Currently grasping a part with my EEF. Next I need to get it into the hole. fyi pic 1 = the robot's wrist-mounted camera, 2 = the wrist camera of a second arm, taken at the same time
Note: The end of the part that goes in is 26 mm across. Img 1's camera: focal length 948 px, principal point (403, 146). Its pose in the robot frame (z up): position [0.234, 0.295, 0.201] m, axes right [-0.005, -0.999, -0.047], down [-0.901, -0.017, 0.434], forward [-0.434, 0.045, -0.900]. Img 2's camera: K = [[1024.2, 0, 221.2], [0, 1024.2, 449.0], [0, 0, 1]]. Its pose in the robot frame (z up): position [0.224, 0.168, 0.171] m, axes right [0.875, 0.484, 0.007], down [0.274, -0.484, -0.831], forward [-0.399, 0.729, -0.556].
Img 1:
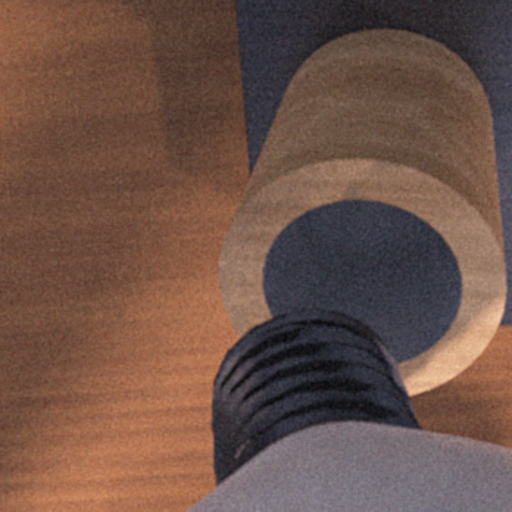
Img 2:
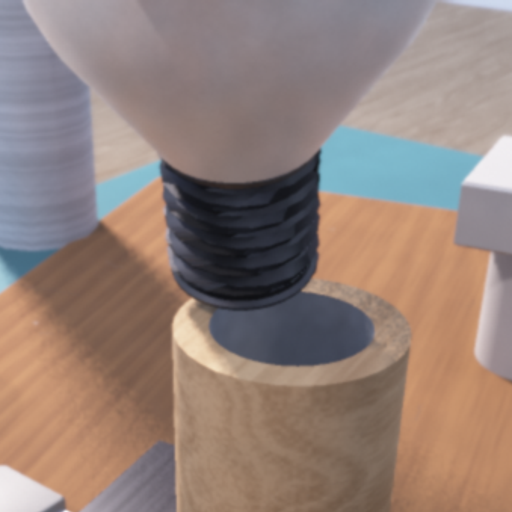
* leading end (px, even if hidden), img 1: (305, 387)
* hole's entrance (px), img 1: (362, 287)
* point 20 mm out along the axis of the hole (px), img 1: (347, 384)
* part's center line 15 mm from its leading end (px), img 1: (320, 457)
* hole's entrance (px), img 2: (291, 326)
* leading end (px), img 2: (243, 264)
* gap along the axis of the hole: 5 mm
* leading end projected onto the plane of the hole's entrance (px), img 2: (243, 291)
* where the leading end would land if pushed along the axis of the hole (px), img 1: (310, 363)
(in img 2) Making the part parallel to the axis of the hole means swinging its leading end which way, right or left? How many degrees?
2 degrees left
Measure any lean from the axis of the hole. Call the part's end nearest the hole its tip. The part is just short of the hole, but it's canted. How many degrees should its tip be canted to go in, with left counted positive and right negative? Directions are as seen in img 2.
+2°
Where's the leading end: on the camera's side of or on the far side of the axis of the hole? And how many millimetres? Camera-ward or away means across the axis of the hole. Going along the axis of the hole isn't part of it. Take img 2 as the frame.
13 mm to the far side
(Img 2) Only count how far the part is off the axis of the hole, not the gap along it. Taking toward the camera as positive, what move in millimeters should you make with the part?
13 mm
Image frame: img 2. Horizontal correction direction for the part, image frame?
right
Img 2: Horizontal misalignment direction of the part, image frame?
left
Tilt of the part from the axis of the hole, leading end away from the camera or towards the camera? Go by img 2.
away
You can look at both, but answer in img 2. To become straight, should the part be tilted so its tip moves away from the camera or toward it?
It should be tilted so its tip moves toward the camera.
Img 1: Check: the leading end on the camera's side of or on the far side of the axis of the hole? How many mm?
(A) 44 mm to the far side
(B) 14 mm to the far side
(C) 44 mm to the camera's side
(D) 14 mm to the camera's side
B
